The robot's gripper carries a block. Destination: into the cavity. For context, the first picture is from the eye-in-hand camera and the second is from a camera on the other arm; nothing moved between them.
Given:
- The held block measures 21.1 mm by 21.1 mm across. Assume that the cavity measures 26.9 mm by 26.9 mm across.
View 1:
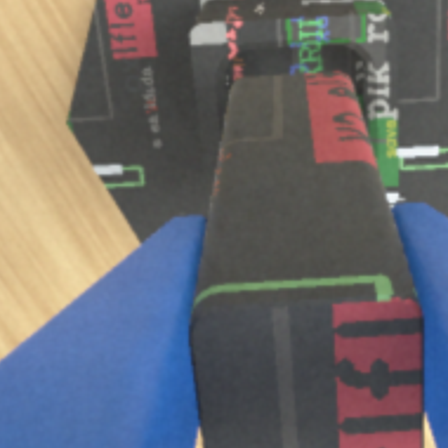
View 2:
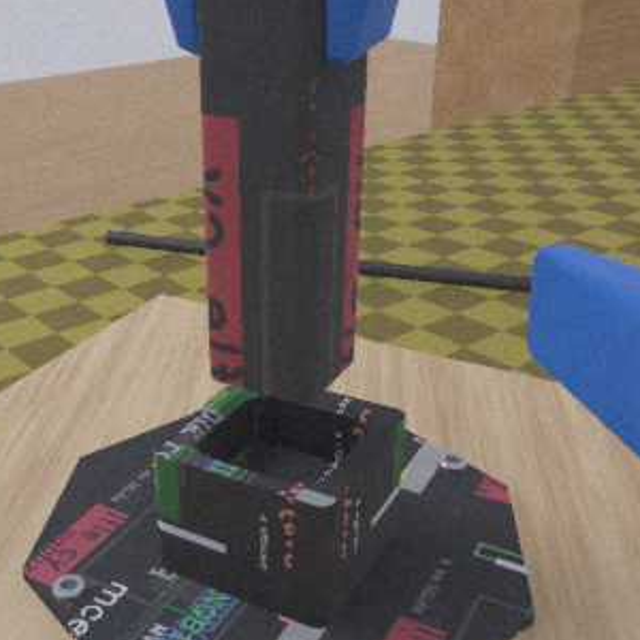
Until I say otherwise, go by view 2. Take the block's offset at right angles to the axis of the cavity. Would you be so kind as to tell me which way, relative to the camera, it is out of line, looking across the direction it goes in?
Toward the camera
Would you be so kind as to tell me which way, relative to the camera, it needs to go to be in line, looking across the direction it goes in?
Away from the camera
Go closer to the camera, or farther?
Farther.
